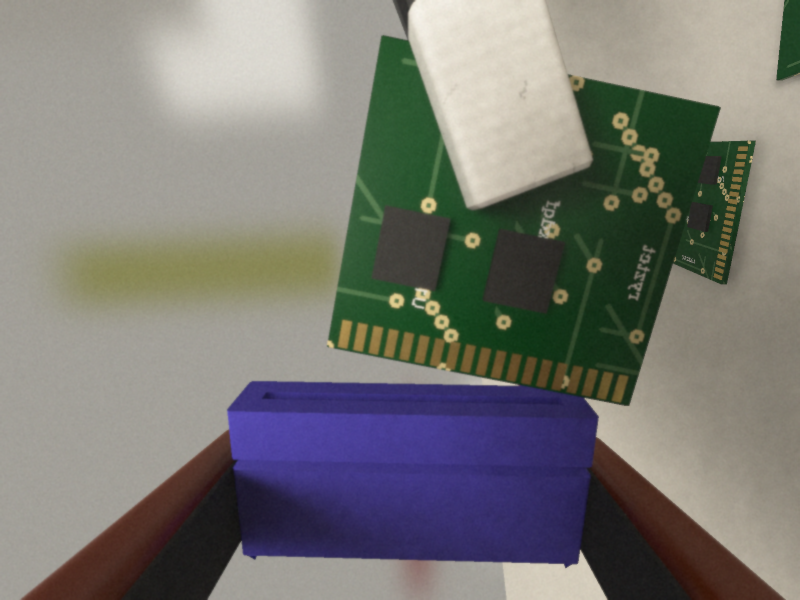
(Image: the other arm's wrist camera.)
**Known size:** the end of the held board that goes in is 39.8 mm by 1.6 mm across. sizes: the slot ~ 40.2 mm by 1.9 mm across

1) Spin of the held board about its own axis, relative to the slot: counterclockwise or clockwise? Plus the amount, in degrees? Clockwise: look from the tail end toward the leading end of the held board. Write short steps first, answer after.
Across its leading end, its midline runs from (328, 346) to (624, 404)
Matched to the slot, that would run from (328, 346) to (624, 404)
So it's rolled about 0°
Answer: 0°

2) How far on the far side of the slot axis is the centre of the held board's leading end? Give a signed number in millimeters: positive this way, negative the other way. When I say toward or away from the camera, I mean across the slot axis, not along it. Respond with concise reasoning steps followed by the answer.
Leading end at (477, 375), slot at (411, 398)
Gap along the axis ≈ 3.9 mm
Pushed straight in, it lands at (476, 402)
Its miss has a component of 0.4 px towards the camera
Scale that way ≈ 3.59 px/mm
Offset = 0.4 / 3.59 = 0.1 mm
Answer: -0.1

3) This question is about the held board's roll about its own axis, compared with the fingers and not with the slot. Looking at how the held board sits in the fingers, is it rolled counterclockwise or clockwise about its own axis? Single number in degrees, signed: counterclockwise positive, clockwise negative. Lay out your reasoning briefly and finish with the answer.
Across its leading end, its midline runs from (328, 346) to (624, 404)
Square in the fingers, that would run from (328, 346) to (624, 404)
So it's rolled about 0°
Answer: 0

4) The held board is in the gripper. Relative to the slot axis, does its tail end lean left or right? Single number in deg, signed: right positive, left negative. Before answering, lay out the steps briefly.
Leading end at (477, 375)
20 mm back along its center line: (514, 222)
If it were straight, that would be at (486, 220)
The difference has a component of 30.0 px right
At about 8.43 px/mm, that's 30.0 / 8.43 = 3.6 mm
Its tail end leans asin(3.6 / 20) = 10° that way, so its leading end points left
Answer: 10

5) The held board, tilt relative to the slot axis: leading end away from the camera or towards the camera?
Towards
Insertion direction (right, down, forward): [-0.01, 0.97, 0.26]
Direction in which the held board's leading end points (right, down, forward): [-0.20, 0.97, 0.17]
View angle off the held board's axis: 73°
